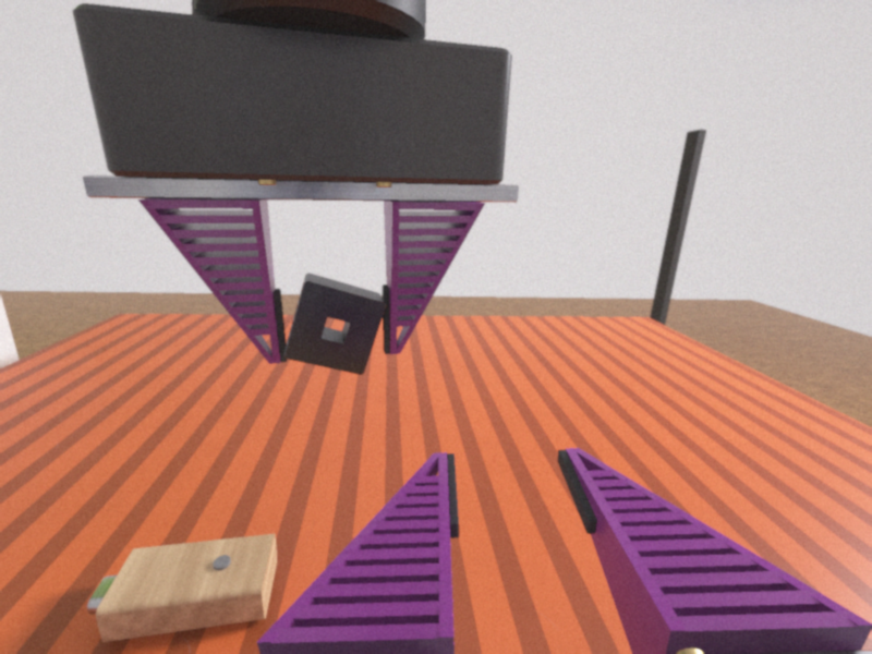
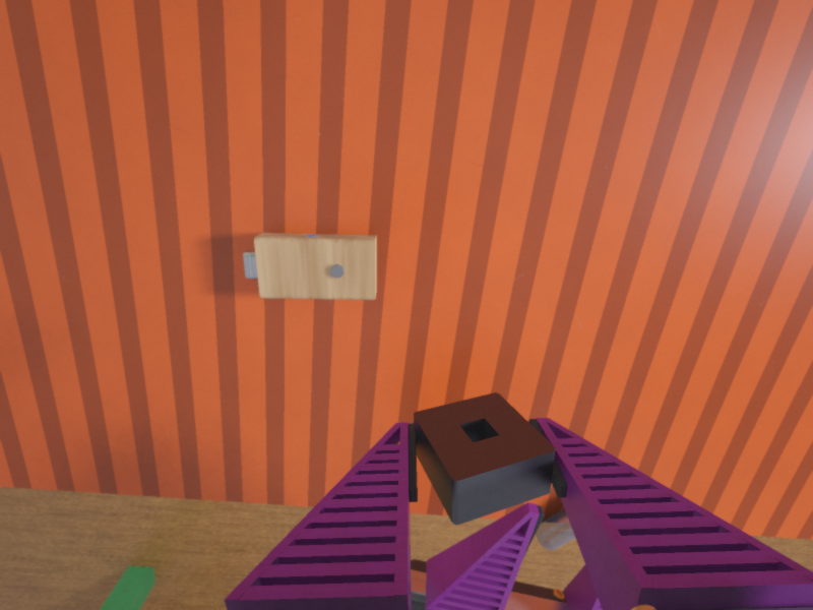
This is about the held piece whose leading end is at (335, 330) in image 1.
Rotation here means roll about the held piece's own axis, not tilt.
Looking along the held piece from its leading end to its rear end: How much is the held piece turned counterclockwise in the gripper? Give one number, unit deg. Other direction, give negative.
-18.9
